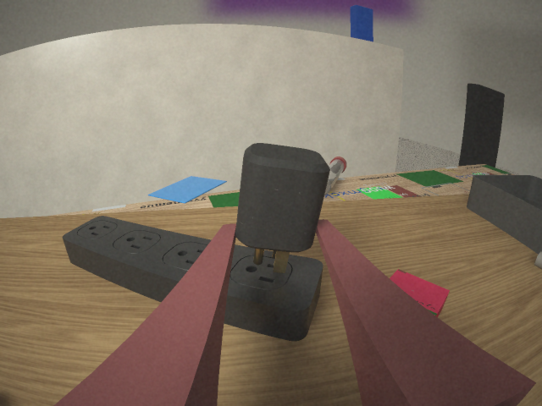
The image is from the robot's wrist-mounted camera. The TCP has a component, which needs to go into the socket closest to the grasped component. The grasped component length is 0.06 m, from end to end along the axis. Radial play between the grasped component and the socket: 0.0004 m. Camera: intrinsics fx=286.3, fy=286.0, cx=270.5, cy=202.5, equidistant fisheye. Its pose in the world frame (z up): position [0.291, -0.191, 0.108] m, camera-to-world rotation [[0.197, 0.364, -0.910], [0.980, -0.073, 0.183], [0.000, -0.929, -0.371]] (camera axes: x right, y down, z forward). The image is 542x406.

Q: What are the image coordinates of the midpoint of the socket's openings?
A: x=261, y=271
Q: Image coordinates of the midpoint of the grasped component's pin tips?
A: x=268, y=263
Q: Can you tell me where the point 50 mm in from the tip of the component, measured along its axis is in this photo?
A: x=283, y=174
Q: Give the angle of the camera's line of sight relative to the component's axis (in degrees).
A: 53°
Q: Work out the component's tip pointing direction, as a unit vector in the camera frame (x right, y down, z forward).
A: [-0.14, 0.90, 0.41]
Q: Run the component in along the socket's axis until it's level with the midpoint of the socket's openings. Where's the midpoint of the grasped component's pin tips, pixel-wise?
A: x=268, y=272
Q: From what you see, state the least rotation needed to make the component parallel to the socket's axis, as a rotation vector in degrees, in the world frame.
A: [7, -4, 0]
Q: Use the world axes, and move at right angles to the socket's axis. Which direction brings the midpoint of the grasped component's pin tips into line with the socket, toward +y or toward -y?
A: -y
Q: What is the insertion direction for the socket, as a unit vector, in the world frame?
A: [0.00, 0.00, -1.00]
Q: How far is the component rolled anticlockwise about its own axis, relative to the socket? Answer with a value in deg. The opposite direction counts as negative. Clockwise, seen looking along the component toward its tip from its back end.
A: 20
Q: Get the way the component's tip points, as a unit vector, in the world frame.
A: [-0.08, -0.13, -0.99]
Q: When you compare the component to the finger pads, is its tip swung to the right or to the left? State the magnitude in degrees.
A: left, 10°
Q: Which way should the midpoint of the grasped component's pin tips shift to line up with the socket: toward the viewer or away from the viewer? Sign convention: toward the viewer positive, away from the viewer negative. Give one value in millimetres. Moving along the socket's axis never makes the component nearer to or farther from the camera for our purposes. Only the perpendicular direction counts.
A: -1.3
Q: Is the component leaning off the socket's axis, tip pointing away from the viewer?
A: yes
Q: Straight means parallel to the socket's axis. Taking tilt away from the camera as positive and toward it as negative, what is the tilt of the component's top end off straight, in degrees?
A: -3°
